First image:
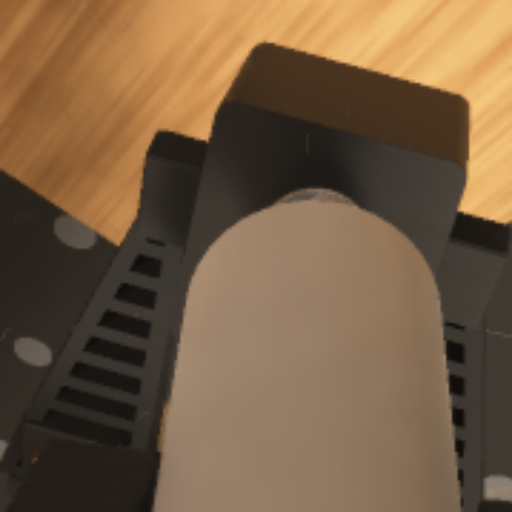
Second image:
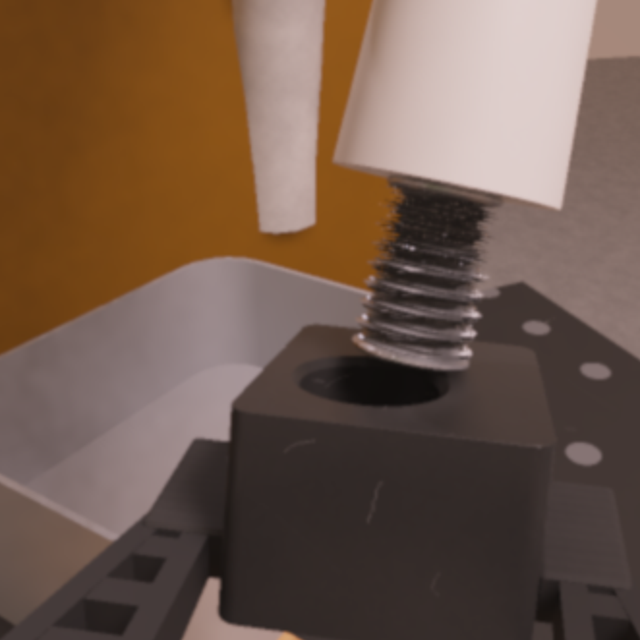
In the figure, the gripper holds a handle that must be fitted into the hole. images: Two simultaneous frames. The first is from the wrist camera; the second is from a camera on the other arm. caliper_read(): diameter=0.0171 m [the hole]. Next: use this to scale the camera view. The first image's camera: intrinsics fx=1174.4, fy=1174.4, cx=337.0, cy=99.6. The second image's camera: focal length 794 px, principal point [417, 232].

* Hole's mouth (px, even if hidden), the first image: [276, 273]
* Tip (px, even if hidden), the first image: [315, 239]
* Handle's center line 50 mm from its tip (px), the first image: [309, 459]
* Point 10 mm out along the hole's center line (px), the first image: [263, 311]
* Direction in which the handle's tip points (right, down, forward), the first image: [-0.01, -0.30, 0.95]
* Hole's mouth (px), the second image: [371, 378]
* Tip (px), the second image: [410, 355]
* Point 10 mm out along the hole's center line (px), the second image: [378, 298]
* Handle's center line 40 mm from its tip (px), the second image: [474, 53]
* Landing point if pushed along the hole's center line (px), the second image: [409, 365]
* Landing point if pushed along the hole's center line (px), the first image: [316, 234]
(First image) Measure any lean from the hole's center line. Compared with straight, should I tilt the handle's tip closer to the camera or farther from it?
Closer to the camera.
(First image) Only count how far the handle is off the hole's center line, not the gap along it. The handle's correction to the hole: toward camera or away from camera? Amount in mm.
Away from camera, 8 mm.
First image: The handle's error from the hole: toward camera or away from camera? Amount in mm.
Toward camera, 8 mm.
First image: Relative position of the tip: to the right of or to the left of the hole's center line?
Right
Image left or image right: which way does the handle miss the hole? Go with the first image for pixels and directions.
Image right
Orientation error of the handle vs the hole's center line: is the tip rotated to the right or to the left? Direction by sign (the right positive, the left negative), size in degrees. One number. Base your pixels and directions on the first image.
-6
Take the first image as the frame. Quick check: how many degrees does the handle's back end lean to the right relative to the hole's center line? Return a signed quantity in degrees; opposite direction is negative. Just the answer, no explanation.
6
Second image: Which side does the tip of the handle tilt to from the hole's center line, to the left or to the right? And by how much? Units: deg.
Left, 7°
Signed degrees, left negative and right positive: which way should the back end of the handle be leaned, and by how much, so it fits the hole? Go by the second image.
-7°
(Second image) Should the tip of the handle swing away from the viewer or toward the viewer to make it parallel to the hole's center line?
Away
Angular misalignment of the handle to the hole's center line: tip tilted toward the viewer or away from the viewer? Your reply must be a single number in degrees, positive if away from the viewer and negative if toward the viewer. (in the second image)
-6
